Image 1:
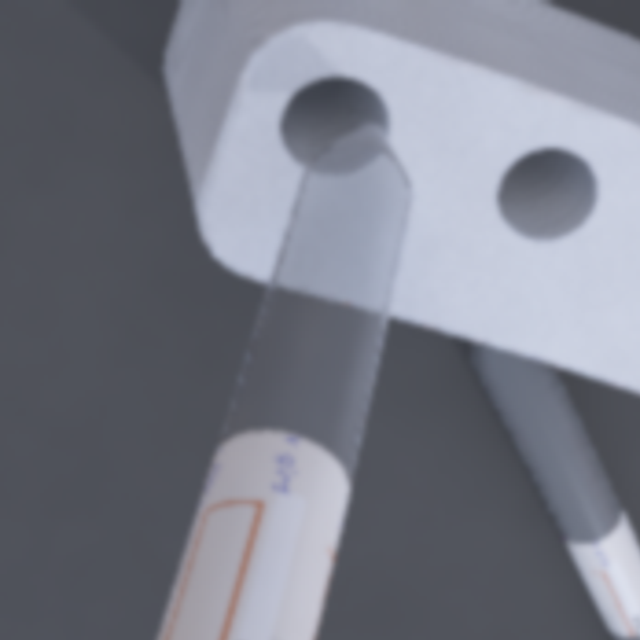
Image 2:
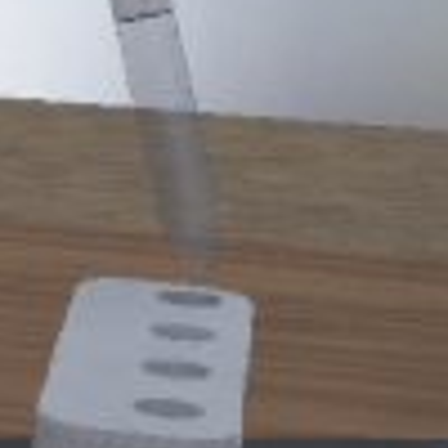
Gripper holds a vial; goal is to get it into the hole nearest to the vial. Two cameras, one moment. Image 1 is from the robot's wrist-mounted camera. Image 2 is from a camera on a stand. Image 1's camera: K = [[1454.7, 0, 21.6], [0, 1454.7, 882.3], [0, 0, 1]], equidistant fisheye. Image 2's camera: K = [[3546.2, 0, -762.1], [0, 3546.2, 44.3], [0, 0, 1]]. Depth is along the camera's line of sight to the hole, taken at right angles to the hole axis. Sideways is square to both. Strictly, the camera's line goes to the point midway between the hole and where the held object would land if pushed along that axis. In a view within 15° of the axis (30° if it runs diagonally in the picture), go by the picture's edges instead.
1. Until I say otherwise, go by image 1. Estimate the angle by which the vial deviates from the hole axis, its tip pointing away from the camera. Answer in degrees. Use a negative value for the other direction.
-4
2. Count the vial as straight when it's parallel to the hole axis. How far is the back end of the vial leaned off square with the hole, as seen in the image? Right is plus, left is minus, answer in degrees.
-22°
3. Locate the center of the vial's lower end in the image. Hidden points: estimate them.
(371, 134)
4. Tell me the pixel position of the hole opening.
(335, 126)
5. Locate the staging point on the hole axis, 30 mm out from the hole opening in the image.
(394, 256)
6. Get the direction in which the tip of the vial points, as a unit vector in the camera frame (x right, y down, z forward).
[0.29, -0.88, 0.37]
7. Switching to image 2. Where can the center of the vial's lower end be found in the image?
(203, 276)
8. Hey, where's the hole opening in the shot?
(189, 298)
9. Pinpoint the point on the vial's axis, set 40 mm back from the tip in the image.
(154, 64)
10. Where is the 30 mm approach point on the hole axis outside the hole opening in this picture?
(203, 140)
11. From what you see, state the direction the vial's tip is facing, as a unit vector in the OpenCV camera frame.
[0.19, 0.97, -0.13]
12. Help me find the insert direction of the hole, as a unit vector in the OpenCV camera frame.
[-0.03, 0.98, 0.19]
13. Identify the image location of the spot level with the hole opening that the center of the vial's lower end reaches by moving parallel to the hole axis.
(200, 303)
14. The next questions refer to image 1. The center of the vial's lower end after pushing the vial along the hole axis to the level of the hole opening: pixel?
(361, 115)
